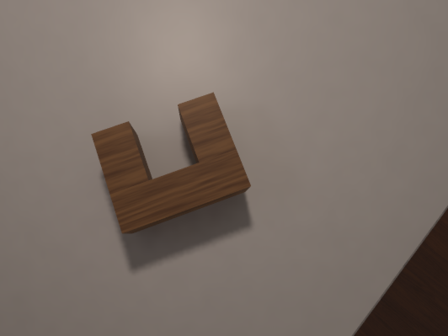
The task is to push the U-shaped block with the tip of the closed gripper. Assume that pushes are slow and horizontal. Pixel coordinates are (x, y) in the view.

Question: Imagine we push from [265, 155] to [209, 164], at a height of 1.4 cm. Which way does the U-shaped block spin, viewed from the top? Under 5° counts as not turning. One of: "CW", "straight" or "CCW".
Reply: straight
